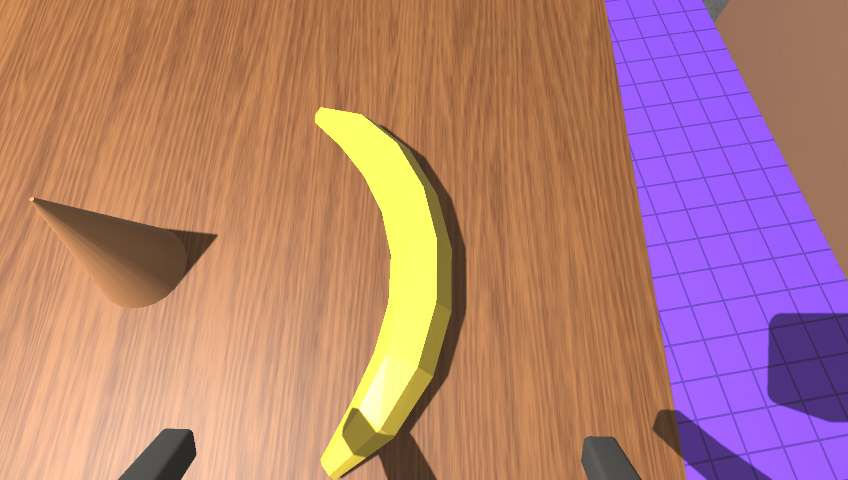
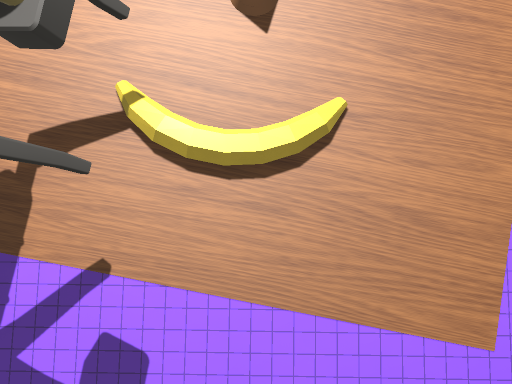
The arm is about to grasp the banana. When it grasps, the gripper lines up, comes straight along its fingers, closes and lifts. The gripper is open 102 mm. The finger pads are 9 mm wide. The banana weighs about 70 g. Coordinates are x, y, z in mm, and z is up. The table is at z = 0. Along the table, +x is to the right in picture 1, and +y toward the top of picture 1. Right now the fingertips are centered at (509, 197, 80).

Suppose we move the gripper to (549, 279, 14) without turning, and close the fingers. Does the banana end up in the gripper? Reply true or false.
true

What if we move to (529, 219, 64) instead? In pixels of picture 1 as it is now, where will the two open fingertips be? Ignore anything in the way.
(296, 367) and (624, 372)

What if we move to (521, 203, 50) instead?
(277, 422) and (591, 428)
